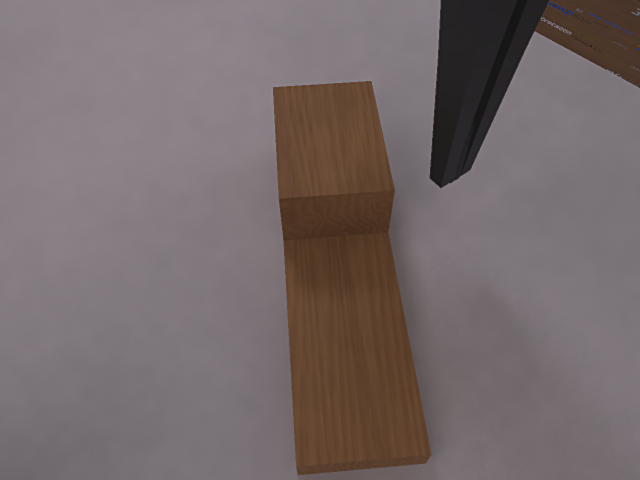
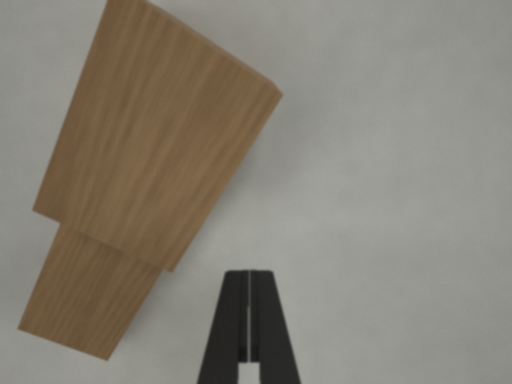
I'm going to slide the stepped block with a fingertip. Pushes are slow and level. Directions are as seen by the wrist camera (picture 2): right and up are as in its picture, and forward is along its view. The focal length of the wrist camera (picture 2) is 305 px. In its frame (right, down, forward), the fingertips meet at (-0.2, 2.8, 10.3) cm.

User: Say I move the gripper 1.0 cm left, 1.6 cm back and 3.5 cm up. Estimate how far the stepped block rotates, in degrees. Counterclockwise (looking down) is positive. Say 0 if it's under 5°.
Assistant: 10

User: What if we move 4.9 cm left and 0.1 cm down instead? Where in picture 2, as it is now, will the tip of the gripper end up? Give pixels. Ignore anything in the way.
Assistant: (102, 279)

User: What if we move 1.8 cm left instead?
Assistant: (194, 275)

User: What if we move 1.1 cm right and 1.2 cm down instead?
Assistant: (282, 310)

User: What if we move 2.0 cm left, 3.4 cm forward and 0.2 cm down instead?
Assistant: (206, 259)
